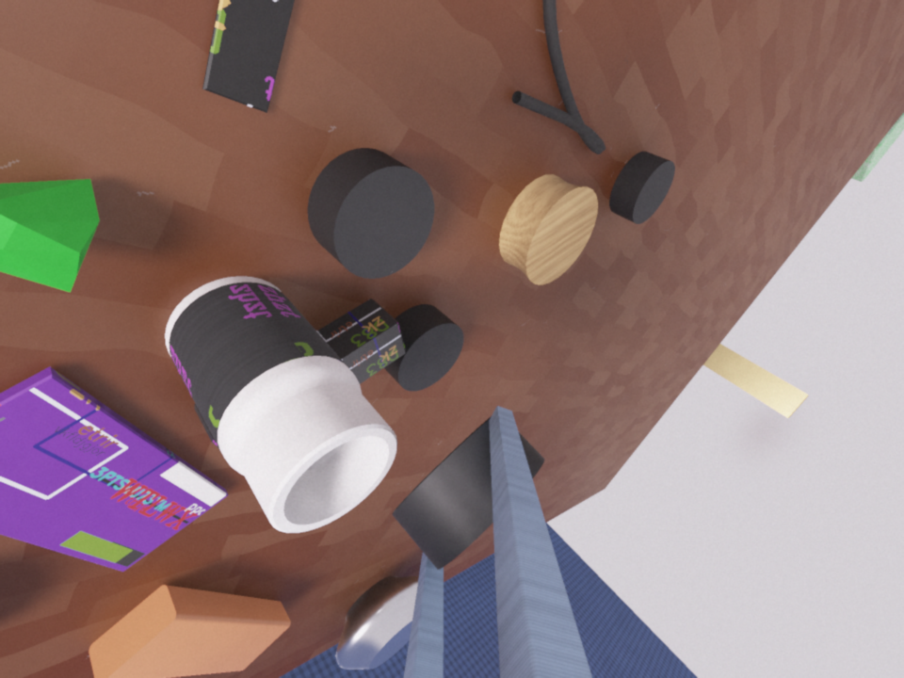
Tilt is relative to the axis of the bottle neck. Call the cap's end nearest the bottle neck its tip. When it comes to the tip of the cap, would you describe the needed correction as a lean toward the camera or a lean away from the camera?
Away
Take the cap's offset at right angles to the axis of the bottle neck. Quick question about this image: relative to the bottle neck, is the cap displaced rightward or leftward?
It's displaced rightward.
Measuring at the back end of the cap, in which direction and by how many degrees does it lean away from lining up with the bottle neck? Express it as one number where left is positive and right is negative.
-2°
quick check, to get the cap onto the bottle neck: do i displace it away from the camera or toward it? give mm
toward the camera, 9.7 mm
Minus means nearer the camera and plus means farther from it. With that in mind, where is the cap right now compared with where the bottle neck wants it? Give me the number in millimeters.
+9.7 mm
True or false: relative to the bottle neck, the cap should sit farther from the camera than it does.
False
